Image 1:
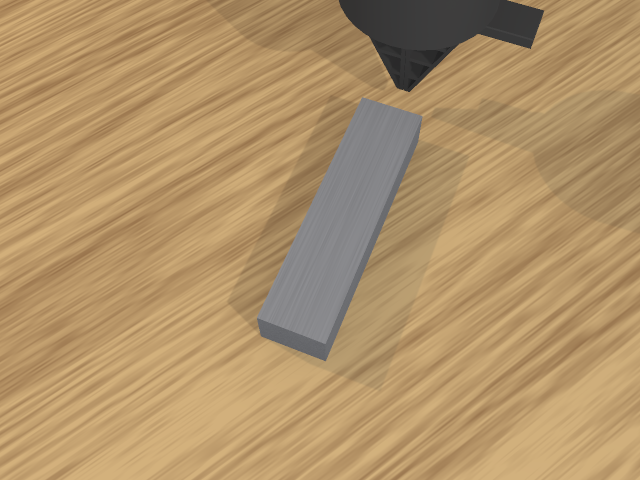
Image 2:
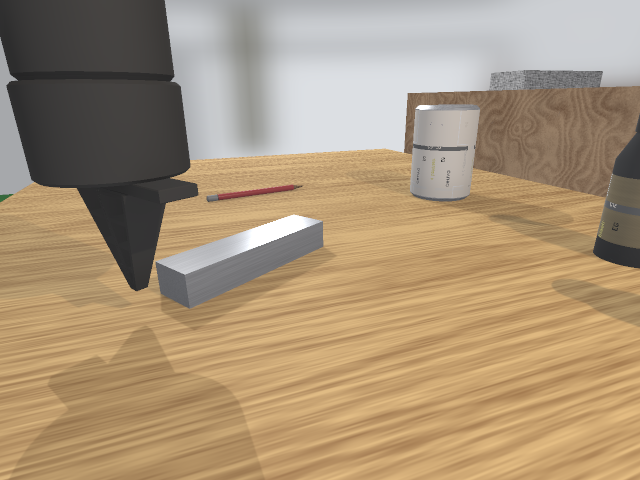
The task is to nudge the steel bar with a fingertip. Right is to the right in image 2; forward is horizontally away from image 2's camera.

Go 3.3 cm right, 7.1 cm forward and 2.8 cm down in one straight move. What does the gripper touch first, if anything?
The steel bar
